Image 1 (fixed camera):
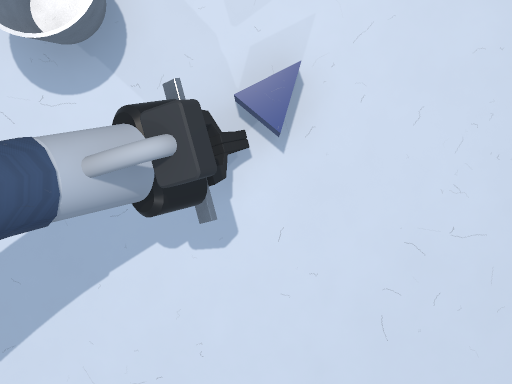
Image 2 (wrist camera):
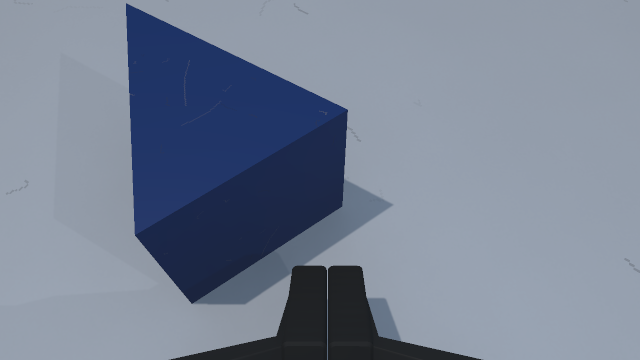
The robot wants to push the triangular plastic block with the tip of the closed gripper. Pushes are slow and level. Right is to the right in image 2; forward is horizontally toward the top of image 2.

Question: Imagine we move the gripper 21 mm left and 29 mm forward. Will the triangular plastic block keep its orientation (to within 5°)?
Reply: Yes

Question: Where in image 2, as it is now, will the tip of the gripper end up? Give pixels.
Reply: (240, 200)
